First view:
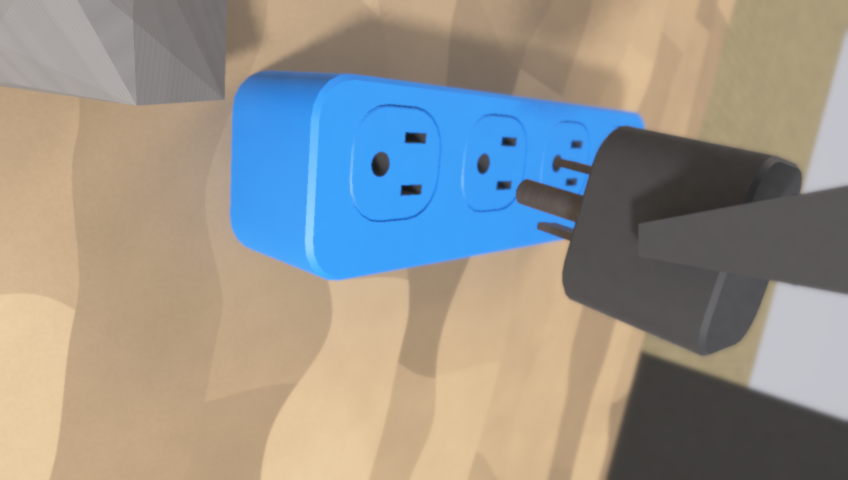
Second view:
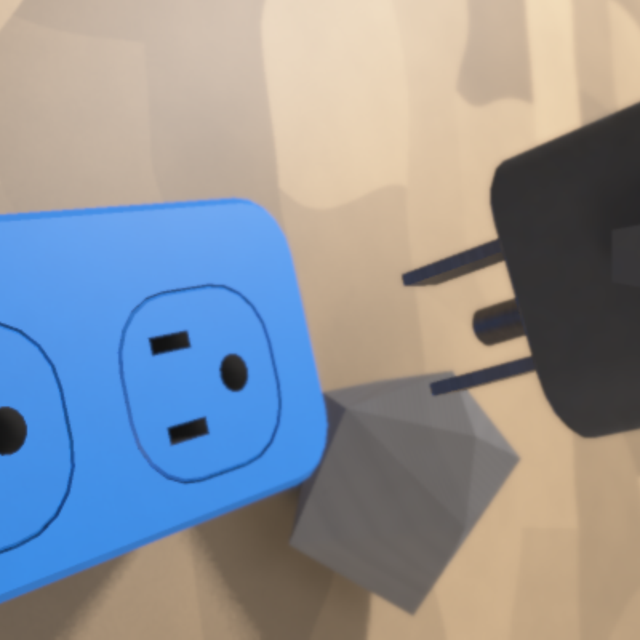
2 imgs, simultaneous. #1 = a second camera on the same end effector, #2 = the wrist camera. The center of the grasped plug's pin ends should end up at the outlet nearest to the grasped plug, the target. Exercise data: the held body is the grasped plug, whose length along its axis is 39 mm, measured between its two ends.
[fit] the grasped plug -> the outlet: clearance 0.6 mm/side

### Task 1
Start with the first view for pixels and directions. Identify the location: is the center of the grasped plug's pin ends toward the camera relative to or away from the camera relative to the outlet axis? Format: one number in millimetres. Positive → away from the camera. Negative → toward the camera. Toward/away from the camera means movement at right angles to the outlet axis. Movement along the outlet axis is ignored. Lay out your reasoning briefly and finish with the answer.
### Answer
The first view: tip at (539, 192), outlet at (398, 164)
The second view: tip at (454, 331), outlet at (205, 379)
Let g be the gap along the axis, d the offset away from the first view's camera, and s the offset downward in the first view
s ≈ 0.7 mm
In the first view it looks 27.2 mm out along the axis: 0.71 g + 0.7 d = 27.2
In the second view it looks 30.1 mm out along the axis: 0.66 g - 0.75 d + 0.06 s = 30.1
Solving: g = 41.7 mm, d = -3.4 mm
=> -3.4

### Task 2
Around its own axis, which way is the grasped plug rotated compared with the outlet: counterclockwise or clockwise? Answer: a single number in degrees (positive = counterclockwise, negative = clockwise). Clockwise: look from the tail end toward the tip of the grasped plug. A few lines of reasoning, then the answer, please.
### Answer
Across its tip, its midline runs from (529, 228) to (549, 156)
Matched to the outlet, that would run from (531, 228) to (547, 156)
So it's rolled about 5° clockwise
=> -5

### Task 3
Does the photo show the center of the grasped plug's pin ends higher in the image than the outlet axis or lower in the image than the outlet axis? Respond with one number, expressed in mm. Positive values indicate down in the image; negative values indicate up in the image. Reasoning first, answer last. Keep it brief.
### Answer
Tip at (539, 192), outlet at (398, 164)
Gap along the axis ≈ 41.6 mm
Pushed straight in, it lands at (388, 165)
Its miss has a component of 2.8 px down in the image
Scale that way ≈ 4.25 px/mm
Offset = 2.8 / 4.25 = 0.7 mm
=> 0.7

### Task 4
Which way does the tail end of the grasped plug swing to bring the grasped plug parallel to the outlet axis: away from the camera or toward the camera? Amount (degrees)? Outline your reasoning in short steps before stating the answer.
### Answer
Tip at (539, 192)
10 mm back along its center line: (585, 207)
If it were straight, that would be at (586, 201)
The difference has a component of 0.3 px toward the camera
At about 2.63 px/mm, that's 0.3 / 2.63 = 0.1 mm
Its tail end leans asin(0.1 / 10) = 1° that way, so its tip points away from the camera
=> away, 1°
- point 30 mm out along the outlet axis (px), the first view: (500, 182)
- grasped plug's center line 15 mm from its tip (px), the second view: (566, 296)
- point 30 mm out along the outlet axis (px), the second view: (363, 351)
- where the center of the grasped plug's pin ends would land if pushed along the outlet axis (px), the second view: (221, 374)
